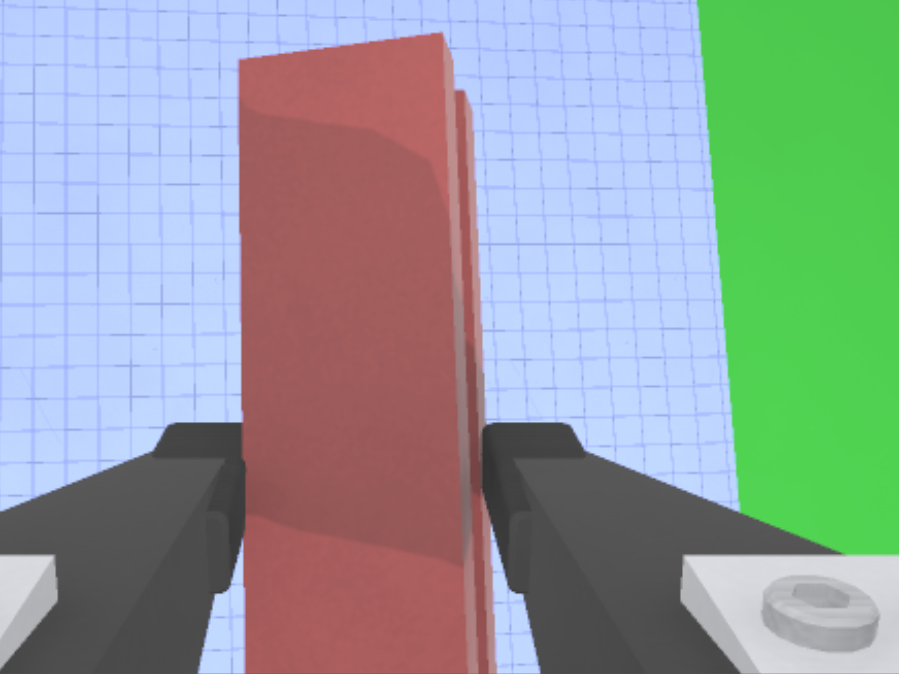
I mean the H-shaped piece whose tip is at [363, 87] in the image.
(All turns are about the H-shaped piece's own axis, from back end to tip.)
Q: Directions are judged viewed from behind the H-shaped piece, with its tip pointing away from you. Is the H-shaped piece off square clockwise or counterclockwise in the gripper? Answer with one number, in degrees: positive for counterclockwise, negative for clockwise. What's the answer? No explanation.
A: +13

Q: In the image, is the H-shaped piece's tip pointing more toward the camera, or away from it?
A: away

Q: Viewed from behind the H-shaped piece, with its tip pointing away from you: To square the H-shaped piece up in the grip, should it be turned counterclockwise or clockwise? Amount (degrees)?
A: 13° clockwise

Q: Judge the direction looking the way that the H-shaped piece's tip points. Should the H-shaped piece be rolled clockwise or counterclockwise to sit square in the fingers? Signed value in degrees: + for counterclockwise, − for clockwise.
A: -13
